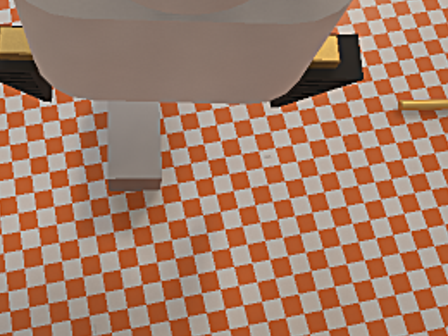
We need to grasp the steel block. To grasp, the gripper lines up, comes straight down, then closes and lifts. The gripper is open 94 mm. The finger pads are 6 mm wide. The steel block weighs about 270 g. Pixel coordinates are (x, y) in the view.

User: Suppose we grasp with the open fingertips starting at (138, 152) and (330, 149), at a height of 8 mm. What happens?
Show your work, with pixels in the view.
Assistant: Way in: a finger hits the steel block at (139, 148).
Answer: A finger hits the steel block on the way in.
